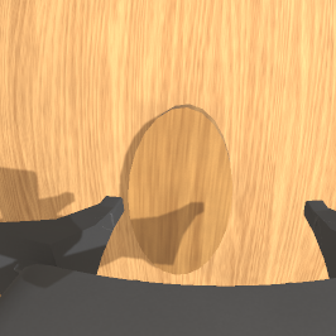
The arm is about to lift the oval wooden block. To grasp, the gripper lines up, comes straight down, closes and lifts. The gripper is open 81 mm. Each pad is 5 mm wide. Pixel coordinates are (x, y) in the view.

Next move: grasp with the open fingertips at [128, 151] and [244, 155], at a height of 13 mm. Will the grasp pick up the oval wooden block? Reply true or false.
true
